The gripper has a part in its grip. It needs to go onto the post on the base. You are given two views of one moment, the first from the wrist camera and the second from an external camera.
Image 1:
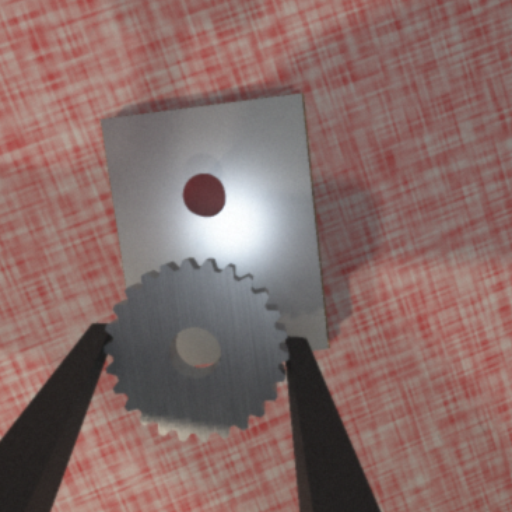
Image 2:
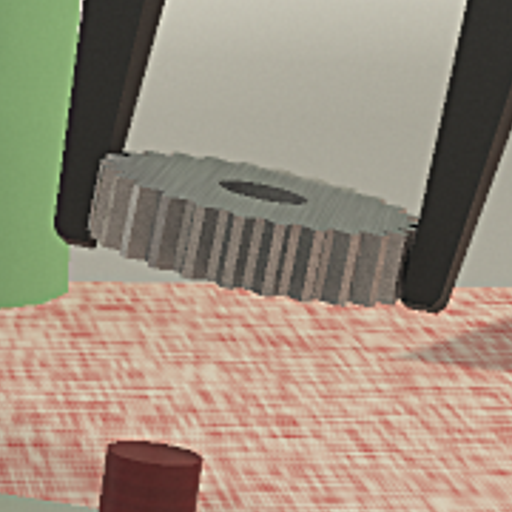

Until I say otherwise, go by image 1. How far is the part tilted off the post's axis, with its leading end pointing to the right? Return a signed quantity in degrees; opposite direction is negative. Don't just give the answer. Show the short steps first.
Leading end at (200, 343)
10 mm back along its center line: (195, 352)
If it were straight, that would be at (197, 352)
The difference has a component of 2.5 px to the left
At about 3.65 px/mm, that's 2.5 / 3.65 = 0.7 mm
Its back end leans asin(0.7 / 10) = 4° that way, so its leading end points to the right
=> 4

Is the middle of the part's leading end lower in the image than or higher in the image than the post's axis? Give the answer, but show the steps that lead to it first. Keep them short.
Leading end at (200, 343), post at (204, 195)
Gap along the axis ≈ 22.2 mm
Pushed straight on, it lands at (203, 328)
Its miss has a component of 133.5 px toward the bottom of the picture
Scale that way ≈ 3.01 px/mm
Offset = 133.5 / 3.01 = 44.4 mm
=> Lower
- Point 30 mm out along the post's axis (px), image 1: (198, 188)
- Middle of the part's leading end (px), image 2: (248, 261)
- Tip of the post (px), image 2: (155, 452)
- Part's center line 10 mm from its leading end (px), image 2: (261, 198)
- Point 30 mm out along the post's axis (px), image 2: (183, 247)
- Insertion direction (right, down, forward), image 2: [-0.14, 0.99, 0.09]
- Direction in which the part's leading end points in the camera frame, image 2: [-0.20, 0.97, 0.11]
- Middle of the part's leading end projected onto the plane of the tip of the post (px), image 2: (229, 401)
